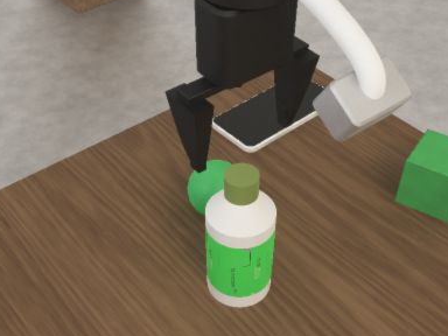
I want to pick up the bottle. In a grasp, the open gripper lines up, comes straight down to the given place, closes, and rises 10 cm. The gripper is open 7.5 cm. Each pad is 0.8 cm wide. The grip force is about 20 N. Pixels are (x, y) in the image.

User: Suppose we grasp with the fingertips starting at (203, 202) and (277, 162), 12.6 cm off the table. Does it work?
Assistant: Yes.
